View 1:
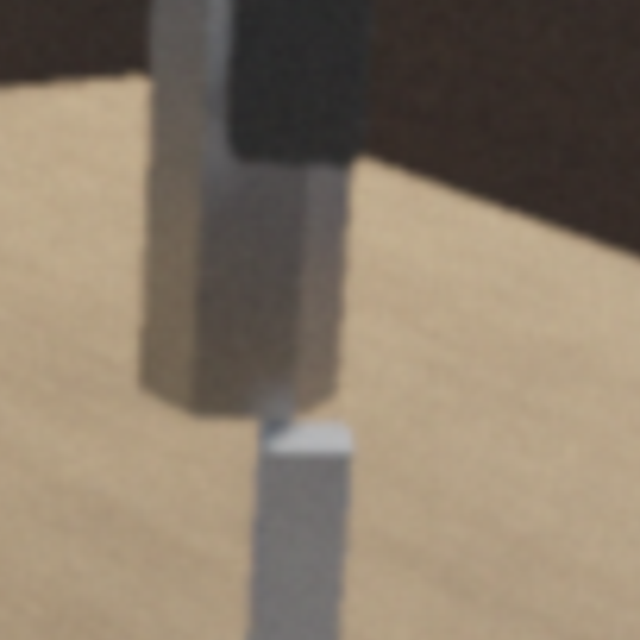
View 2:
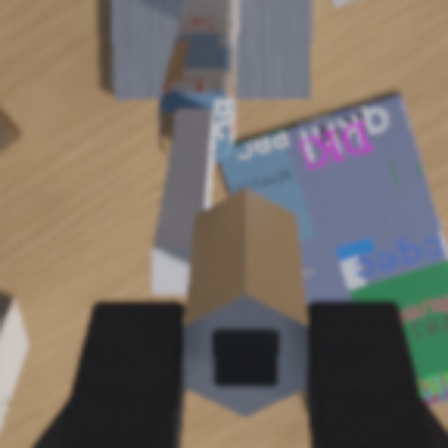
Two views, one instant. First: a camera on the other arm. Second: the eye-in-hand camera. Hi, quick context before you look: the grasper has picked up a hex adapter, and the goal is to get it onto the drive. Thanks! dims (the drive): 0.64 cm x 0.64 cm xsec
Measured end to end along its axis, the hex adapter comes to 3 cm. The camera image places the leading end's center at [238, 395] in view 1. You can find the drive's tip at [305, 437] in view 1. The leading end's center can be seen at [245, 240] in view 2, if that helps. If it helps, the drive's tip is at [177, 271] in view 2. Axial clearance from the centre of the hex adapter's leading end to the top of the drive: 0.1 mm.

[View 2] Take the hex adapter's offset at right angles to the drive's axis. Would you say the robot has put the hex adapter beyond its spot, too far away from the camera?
No
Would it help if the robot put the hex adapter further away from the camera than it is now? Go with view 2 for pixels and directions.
Yes
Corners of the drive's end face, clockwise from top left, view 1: [257, 420], [347, 424], [354, 453], [261, 449]
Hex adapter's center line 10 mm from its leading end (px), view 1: [245, 258]
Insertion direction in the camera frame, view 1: [-0.07, 0.91, 0.40]
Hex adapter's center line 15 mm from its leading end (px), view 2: [245, 294]
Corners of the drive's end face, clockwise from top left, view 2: [151, 248], [202, 248], [203, 294], [153, 294]
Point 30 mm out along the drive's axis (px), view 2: [162, 396]
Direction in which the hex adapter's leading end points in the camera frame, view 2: [0.00, -0.41, 0.91]
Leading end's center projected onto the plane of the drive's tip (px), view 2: [245, 240]
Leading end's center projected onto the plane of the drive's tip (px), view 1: [238, 397]
